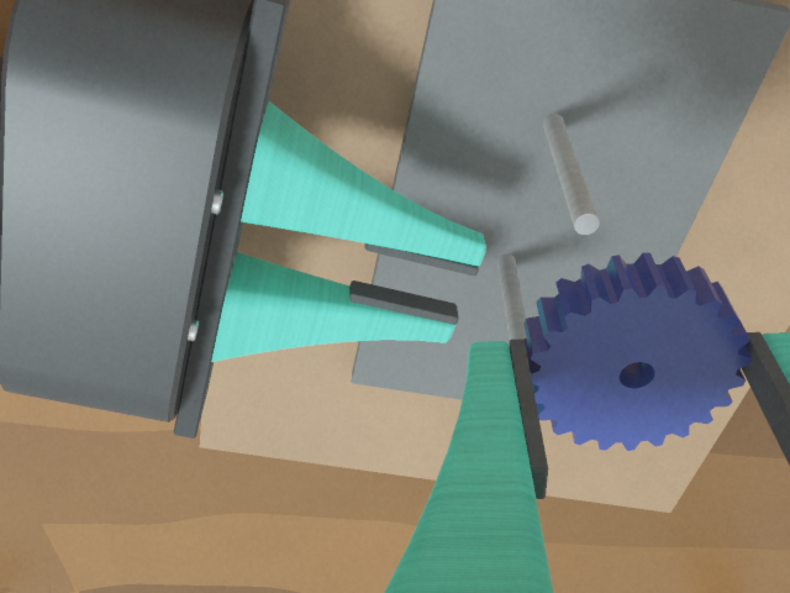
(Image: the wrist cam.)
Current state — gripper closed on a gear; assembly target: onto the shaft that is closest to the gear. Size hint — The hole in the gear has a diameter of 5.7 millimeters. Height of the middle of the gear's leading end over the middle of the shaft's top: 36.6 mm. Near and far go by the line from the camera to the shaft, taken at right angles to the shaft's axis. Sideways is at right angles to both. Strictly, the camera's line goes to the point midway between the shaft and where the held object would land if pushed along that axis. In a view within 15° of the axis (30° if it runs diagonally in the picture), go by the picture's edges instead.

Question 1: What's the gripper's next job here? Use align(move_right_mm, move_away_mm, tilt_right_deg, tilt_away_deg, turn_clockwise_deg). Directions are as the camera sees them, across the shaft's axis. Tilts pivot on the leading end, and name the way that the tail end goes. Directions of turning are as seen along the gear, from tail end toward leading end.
align(0.0, 0.0, 0, 0, 0)
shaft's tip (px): (586, 224)
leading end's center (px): (624, 339)
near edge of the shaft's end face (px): (583, 214)
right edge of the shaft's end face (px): (598, 220)
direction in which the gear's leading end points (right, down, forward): [0.01, -0.60, 0.80]
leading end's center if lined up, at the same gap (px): (624, 339)
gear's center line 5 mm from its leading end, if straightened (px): (631, 359)
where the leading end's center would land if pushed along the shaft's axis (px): (586, 224)
